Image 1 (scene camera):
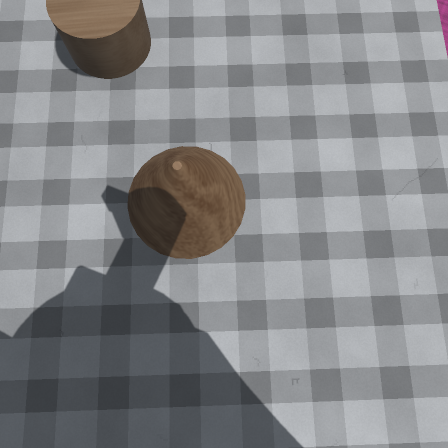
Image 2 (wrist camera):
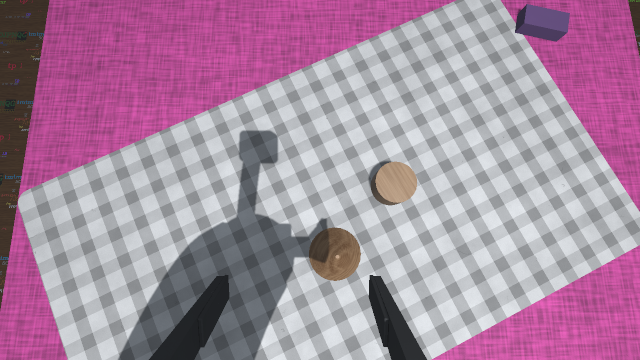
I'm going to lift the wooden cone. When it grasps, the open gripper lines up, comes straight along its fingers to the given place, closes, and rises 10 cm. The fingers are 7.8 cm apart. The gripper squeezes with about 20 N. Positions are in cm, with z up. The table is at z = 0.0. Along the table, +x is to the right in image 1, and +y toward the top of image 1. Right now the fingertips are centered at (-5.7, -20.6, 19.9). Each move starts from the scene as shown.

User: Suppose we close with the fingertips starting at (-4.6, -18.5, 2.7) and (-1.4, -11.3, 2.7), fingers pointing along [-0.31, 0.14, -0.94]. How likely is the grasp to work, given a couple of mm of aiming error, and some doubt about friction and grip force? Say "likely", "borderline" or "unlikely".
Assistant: unlikely

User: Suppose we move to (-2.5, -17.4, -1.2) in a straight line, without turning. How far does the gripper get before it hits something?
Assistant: About 20.2 cm

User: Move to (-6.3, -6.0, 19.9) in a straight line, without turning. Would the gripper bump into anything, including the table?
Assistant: No.

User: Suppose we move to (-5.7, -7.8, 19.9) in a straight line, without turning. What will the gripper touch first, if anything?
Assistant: Nothing
